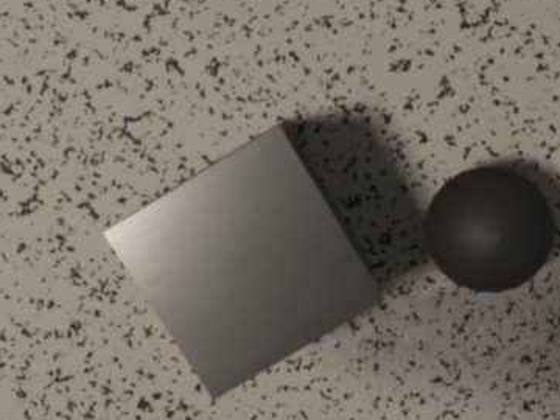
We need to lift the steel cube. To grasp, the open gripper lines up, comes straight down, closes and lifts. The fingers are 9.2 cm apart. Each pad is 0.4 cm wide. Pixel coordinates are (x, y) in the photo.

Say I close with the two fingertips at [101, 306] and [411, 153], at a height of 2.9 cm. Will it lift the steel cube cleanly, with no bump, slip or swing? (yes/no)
yes
